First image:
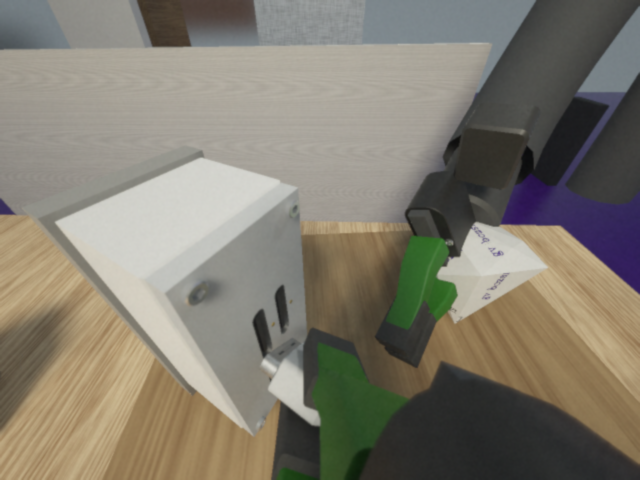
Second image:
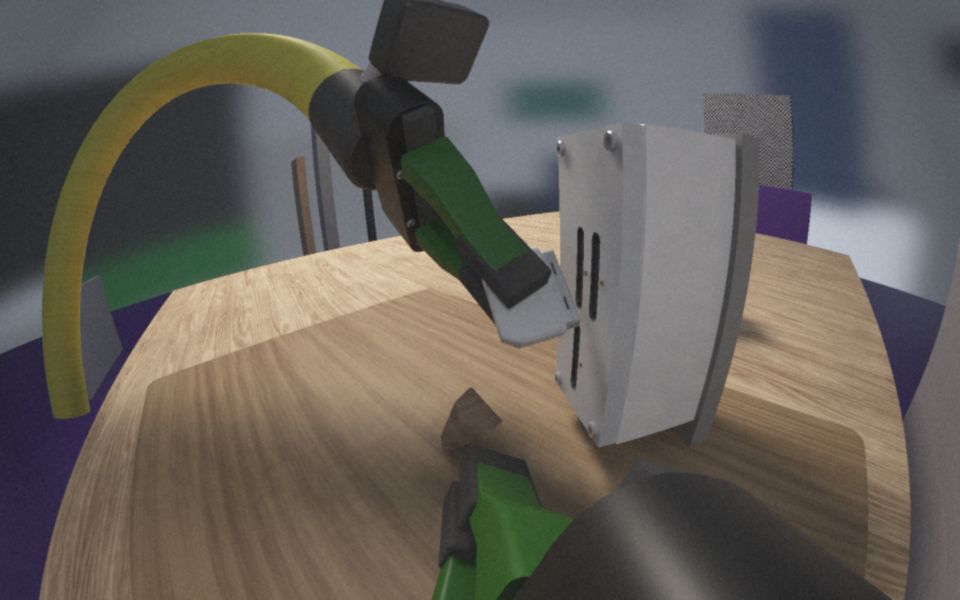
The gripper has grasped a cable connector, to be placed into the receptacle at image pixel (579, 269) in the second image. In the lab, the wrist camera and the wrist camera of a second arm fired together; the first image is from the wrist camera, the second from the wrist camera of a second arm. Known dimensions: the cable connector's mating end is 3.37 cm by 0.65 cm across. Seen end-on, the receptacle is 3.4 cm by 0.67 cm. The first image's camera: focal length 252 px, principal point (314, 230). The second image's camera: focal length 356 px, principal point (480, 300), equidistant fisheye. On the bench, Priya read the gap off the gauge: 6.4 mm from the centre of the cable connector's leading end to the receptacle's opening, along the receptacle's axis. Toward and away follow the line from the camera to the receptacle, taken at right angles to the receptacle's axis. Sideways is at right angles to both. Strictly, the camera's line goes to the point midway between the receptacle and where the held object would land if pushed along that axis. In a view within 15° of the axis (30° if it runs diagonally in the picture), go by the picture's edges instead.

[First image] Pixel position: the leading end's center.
(278, 351)
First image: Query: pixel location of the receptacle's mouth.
(263, 336)
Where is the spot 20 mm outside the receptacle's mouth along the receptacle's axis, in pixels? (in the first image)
(304, 361)
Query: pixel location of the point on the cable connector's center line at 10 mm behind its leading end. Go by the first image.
(297, 365)
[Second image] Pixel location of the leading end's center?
(565, 286)
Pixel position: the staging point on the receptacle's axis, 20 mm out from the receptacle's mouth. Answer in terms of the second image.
(532, 273)
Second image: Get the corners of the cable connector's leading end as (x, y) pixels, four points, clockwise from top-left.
(552, 246), (581, 323), (577, 327), (549, 253)
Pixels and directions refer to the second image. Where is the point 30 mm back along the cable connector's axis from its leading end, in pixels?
(493, 306)
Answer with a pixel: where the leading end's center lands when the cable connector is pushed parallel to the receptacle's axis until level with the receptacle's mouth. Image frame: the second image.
(579, 284)
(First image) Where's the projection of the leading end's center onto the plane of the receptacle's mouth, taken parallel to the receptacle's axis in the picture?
(266, 343)
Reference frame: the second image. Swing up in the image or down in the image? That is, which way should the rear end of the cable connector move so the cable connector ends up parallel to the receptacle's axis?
up
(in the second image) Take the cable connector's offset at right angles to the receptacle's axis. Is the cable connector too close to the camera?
No.
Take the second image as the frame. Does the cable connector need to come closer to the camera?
Yes.
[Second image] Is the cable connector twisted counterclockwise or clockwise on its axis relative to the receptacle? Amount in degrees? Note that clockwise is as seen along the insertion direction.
counterclockwise, 39 deg
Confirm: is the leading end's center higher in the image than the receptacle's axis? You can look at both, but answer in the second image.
no
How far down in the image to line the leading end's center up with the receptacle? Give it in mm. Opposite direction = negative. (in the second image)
-6.3
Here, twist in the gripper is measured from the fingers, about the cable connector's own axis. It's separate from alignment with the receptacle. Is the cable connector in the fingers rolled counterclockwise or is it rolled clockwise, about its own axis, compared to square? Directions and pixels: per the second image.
clockwise
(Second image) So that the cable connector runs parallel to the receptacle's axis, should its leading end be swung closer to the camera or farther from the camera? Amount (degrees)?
farther, 3 deg
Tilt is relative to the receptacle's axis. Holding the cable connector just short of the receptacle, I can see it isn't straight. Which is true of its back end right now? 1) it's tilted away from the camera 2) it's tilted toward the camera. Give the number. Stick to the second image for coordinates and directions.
1
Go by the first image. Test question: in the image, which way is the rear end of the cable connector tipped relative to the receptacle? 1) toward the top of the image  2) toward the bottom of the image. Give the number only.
2
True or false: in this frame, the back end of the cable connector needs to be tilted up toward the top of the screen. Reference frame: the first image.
True
